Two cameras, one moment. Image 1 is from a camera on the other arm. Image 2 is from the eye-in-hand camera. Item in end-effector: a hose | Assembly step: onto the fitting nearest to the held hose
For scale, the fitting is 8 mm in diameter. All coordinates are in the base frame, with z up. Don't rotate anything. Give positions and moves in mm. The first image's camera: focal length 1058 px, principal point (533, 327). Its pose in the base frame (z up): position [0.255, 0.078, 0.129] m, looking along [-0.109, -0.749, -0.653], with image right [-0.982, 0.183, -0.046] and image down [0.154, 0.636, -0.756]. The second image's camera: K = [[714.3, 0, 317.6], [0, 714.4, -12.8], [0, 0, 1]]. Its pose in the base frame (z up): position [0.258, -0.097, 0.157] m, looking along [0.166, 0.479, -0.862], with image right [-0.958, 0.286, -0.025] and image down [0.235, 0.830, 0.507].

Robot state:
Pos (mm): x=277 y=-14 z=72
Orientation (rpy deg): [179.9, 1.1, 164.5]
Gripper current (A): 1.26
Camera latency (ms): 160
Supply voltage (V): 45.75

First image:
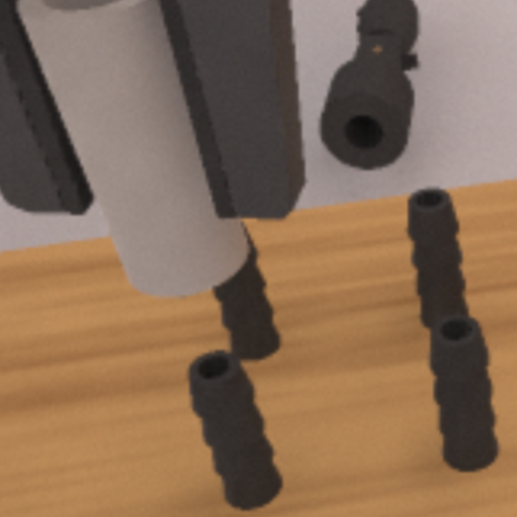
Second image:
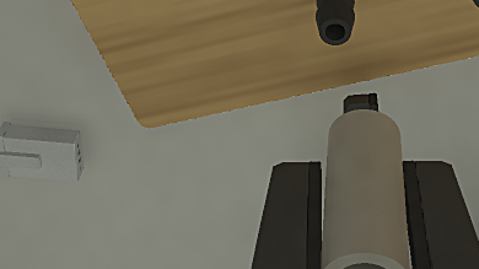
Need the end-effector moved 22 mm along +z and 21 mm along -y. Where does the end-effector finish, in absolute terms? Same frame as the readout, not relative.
x=277 y=-35 z=94
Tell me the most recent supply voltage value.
45.75 V
